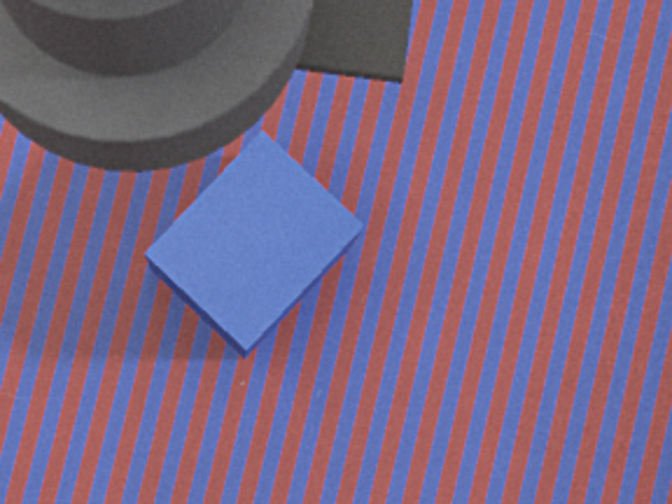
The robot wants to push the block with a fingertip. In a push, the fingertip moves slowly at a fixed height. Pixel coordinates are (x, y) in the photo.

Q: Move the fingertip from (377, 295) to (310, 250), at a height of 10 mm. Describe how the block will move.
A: It slides, and turns counterclockwise by about 30° (seen from above).
